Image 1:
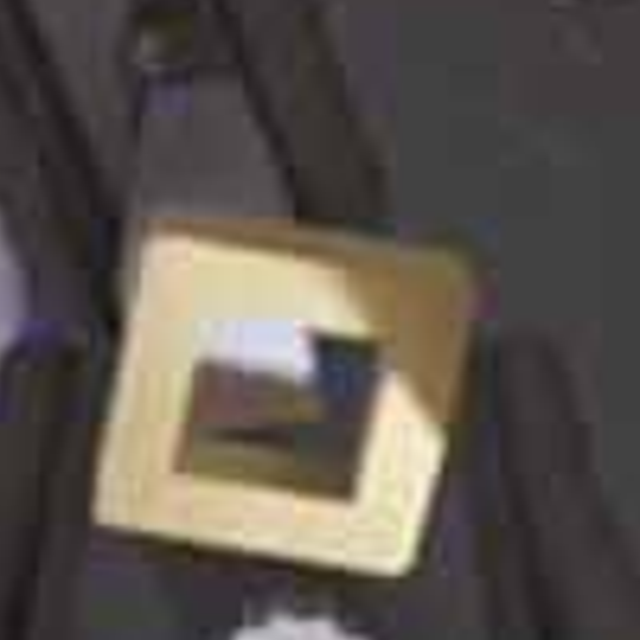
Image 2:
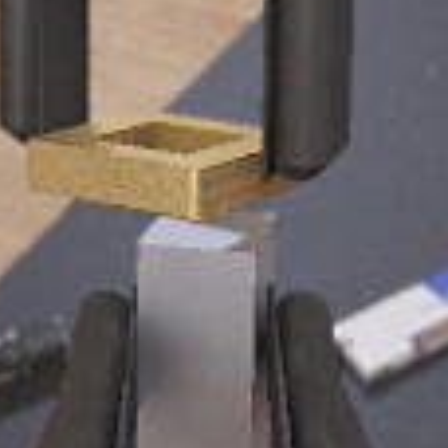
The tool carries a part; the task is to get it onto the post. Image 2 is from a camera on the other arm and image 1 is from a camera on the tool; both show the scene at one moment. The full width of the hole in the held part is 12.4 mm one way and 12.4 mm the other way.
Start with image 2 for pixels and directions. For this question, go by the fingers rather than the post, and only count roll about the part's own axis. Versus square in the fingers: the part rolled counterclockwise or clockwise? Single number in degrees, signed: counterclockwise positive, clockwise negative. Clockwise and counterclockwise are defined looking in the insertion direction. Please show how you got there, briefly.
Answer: Across its leading end, its midline runs from [87, 171] to [255, 202]
Square in the fingers, that would run from [76, 175] to [265, 197]
So it's rolled about 12° clockwise
Answer: -12
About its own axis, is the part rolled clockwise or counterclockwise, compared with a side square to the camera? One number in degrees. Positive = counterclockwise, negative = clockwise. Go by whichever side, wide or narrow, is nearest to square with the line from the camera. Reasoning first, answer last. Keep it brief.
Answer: Across its leading end, its midline runs from [87, 171] to [255, 202]
Square to the camera, that would run from [66, 183] to [270, 188]
So it's rolled about 34° clockwise
Answer: -34
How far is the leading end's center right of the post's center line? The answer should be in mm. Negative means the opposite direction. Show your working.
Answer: Leading end at [168, 186], post at [208, 228]
Gap along the axis ≈ 4.3 mm
Pushed straight on, it lands at [167, 226]
Its miss has a component of 41.0 px left
Scale that way ≈ 9.7 px/mm
Offset = 41.0 / 9.7 = 4.2 mm
Answer: -4.2
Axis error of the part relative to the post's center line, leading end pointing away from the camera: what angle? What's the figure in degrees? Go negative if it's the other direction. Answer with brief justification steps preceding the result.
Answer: If it were straight, the part would be seen about 72° from end-on
It's seen about 77° from end-on
Its rear end leans 77 - 72 = 5° away from the camera, so its leading end points toward the camera
Answer: -5
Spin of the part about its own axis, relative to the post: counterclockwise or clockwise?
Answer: clockwise
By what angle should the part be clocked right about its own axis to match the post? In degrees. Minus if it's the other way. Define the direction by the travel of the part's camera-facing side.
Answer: +21
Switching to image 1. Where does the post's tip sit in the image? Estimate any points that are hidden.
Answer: [219, 351]
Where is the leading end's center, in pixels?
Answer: [281, 366]
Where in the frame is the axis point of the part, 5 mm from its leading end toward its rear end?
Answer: [282, 408]
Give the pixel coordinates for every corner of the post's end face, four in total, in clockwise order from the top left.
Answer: [118, 284], [292, 258], [318, 417], [148, 442]
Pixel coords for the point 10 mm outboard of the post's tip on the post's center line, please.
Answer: [215, 422]
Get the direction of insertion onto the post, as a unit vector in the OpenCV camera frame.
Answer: [-0.01, -0.23, 0.97]
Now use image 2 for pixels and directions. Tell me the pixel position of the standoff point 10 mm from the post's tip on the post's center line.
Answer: [210, 134]
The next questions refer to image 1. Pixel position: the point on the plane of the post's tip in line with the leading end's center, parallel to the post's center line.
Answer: [280, 337]
